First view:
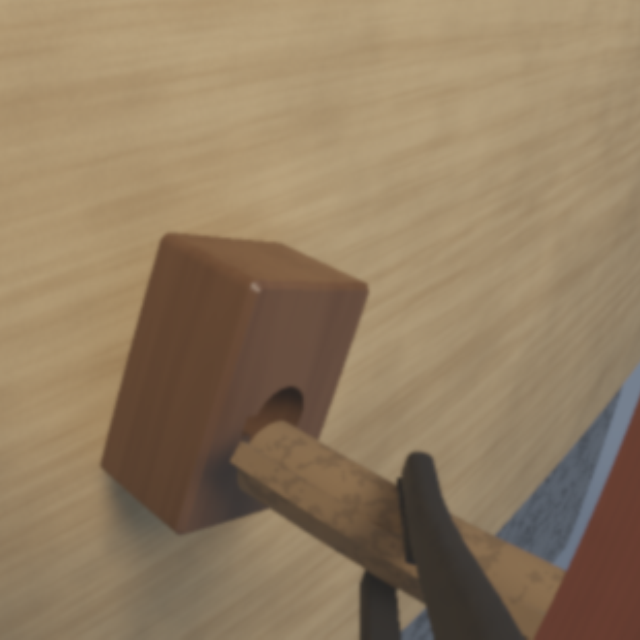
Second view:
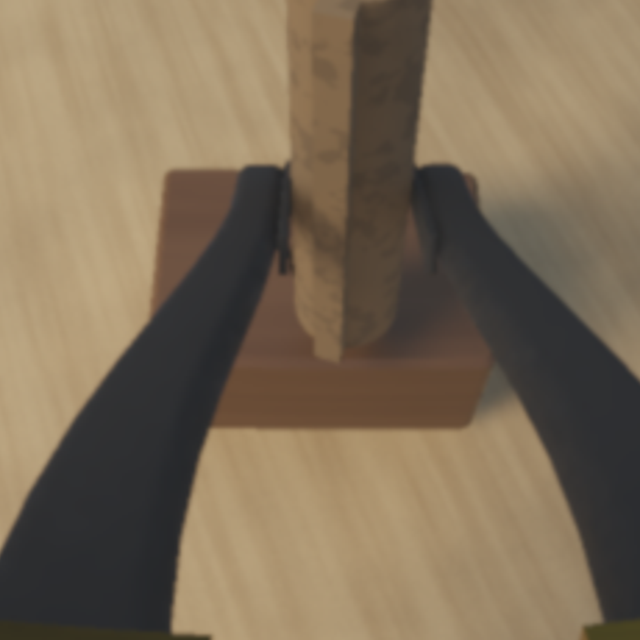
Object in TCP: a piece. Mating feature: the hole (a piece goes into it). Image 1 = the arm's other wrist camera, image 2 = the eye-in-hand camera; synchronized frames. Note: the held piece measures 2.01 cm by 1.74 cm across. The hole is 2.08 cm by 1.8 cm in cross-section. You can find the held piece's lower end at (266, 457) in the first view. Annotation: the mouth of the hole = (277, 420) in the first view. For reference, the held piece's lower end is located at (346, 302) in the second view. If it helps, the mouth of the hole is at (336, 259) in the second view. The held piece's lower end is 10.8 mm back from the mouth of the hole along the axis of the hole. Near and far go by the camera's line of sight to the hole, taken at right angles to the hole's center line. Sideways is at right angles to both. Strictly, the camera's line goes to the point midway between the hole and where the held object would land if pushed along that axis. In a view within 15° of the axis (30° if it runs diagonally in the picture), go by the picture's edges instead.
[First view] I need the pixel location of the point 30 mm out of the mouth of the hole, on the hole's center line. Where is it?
(380, 483)
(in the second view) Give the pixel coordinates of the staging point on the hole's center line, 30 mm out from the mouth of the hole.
(343, 163)
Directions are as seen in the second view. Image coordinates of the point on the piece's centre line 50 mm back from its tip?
(354, 117)
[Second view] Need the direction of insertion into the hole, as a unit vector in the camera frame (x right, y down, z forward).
[-0.02, 0.66, 0.75]
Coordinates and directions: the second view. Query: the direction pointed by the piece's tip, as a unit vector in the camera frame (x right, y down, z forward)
[0.00, 0.66, 0.75]
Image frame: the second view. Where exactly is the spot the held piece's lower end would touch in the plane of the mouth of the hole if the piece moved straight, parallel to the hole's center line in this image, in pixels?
(343, 332)
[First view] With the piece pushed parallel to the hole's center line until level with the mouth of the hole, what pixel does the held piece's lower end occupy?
(230, 433)
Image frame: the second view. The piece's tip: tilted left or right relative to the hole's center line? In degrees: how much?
Right, 1.4 degrees
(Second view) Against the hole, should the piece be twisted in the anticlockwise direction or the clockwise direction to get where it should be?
anticlockwise
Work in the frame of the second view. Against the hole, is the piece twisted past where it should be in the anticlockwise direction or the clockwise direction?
clockwise
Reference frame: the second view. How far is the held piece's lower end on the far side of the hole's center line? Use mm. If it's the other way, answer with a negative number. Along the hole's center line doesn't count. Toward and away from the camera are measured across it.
-15.4
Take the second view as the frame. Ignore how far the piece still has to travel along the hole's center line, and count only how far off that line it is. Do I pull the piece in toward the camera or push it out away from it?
Push it out away from the camera, 15.4 mm.
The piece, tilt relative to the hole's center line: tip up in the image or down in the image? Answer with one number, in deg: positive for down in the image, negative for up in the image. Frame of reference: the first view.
1.3
